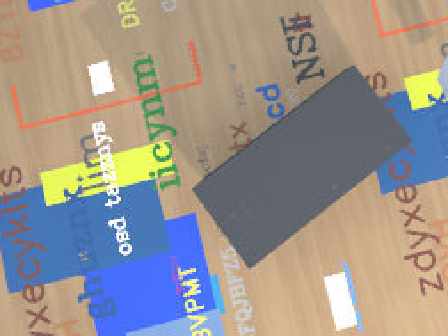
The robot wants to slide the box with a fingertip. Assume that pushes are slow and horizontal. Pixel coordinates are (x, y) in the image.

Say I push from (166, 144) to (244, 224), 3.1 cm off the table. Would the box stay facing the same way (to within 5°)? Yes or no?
No
